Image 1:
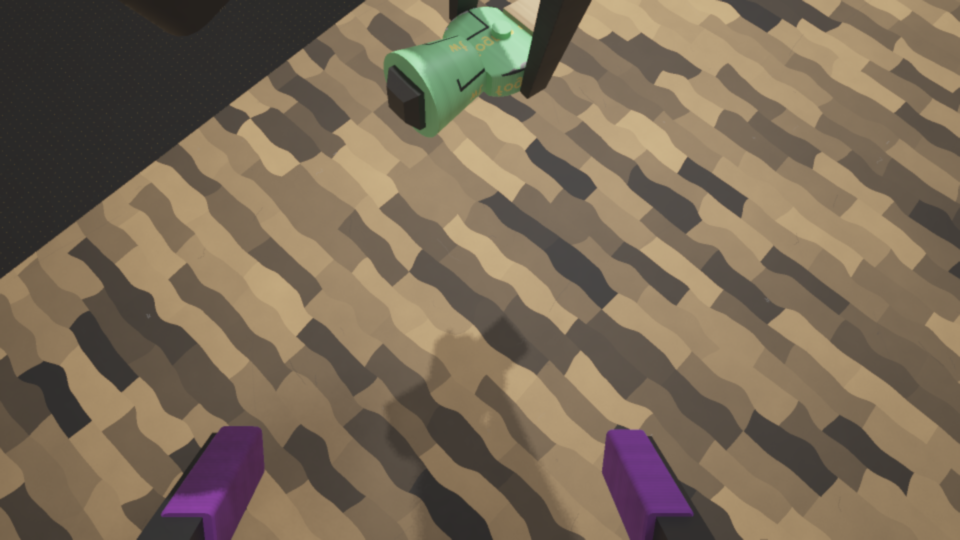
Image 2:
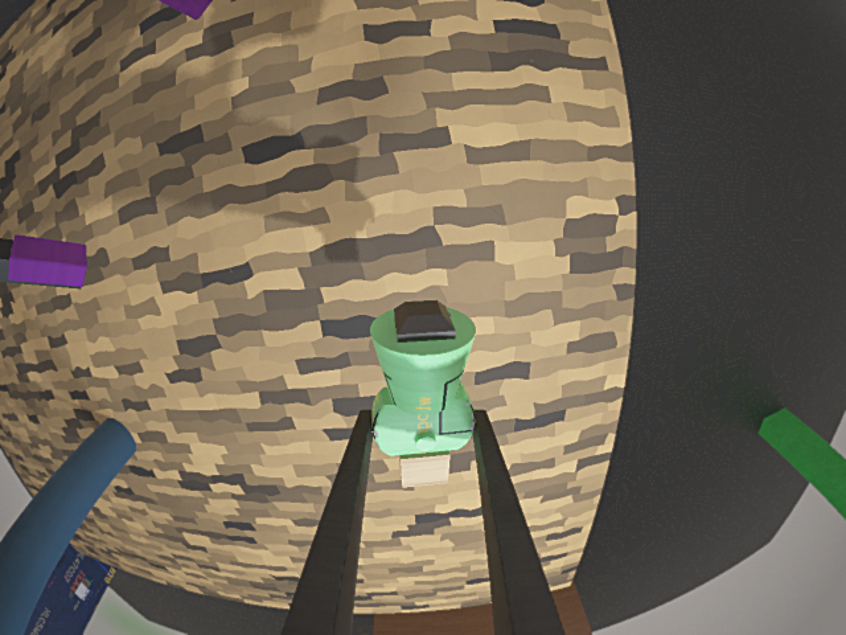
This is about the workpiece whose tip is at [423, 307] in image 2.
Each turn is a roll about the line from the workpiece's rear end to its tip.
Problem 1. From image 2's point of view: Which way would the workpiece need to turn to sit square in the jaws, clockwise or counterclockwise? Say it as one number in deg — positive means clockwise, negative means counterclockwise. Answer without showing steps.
7
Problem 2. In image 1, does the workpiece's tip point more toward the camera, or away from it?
toward
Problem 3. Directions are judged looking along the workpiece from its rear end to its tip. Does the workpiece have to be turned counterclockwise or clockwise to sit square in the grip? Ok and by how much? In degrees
counterclockwise, 7°
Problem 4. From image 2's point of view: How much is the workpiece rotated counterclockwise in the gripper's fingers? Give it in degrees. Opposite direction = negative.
7
